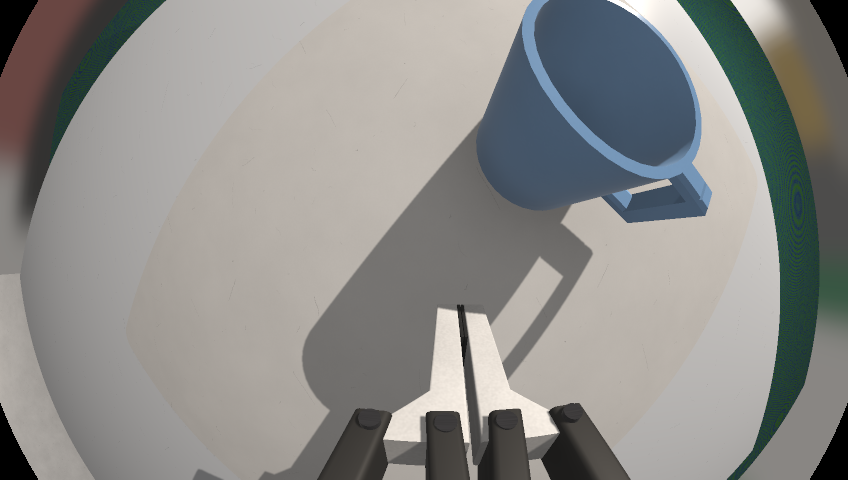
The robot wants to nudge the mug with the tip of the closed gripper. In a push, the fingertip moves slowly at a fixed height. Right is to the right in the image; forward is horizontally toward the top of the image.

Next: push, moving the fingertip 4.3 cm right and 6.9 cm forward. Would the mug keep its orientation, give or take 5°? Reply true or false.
false

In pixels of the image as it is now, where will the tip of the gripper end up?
(568, 131)

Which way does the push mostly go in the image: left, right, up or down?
up

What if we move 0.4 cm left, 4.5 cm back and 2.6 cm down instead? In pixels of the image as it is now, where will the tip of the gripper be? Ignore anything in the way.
(442, 393)

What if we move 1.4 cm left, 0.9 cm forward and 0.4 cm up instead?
(416, 297)
